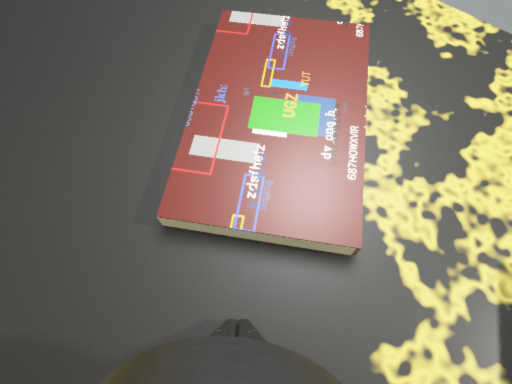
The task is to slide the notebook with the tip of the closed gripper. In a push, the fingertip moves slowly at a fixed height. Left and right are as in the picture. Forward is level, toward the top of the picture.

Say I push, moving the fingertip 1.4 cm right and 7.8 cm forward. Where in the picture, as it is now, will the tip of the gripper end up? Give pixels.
(268, 165)

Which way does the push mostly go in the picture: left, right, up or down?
up

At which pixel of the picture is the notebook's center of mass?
(278, 113)

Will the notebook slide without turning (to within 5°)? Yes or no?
Yes

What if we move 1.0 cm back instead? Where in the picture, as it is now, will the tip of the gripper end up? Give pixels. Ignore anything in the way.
(237, 351)
